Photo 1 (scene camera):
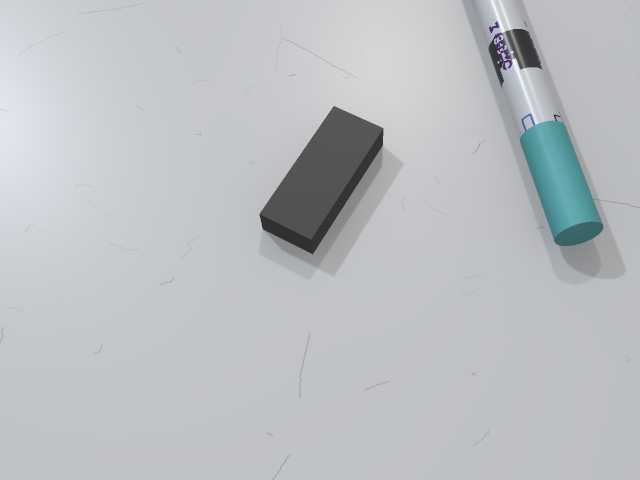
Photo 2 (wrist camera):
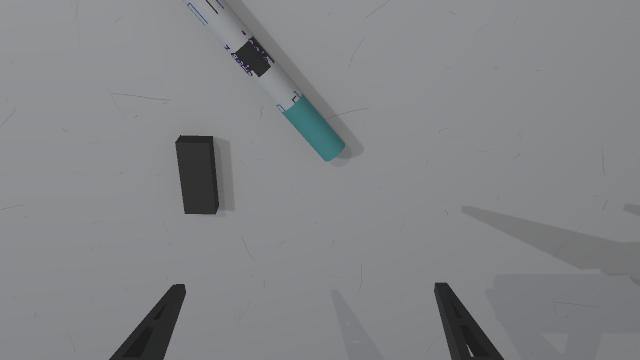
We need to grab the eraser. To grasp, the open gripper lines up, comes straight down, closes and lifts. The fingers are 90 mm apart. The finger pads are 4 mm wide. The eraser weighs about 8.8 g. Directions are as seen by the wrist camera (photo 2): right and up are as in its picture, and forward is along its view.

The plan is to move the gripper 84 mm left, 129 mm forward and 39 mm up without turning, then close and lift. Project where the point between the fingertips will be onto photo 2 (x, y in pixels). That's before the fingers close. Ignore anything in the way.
[181, 179]

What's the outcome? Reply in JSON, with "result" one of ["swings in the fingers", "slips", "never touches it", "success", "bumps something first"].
{"result": "success"}
